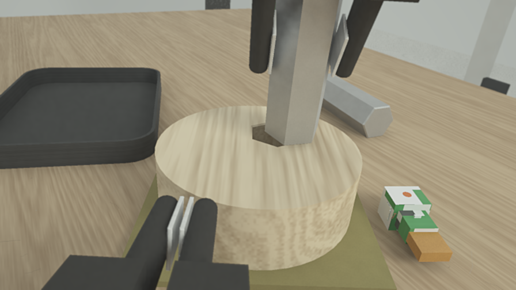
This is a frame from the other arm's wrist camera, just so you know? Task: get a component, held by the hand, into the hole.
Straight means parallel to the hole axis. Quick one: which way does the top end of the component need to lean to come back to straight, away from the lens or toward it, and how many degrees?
Away from the lens, 11°
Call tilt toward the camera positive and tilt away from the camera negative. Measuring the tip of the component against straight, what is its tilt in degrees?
-11°
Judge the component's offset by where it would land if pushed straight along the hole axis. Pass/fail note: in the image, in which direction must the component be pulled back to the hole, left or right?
Left
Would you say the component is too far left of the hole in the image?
No
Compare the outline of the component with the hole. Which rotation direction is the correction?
Counterclockwise
